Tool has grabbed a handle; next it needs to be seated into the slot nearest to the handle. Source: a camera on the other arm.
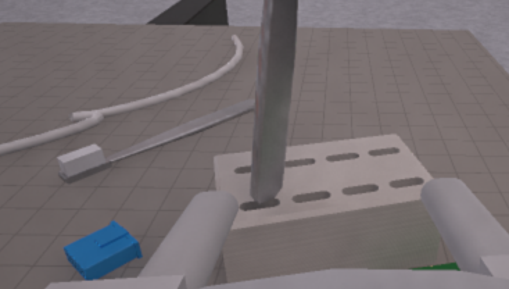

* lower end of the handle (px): (265, 198)
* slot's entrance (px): (260, 204)
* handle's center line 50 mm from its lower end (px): (275, 74)
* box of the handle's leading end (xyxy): [256, 194, 275, 203]
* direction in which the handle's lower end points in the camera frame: [-0.14, 0.86, 0.48]
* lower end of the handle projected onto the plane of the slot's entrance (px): (266, 203)
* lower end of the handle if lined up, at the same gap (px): (259, 199)

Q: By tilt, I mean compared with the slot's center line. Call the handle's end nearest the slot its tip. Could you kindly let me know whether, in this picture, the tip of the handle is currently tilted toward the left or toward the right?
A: The tip is tilted toward the left.

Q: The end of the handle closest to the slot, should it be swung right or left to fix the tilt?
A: It should be swung right.

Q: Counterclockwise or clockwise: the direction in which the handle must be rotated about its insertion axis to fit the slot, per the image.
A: clockwise
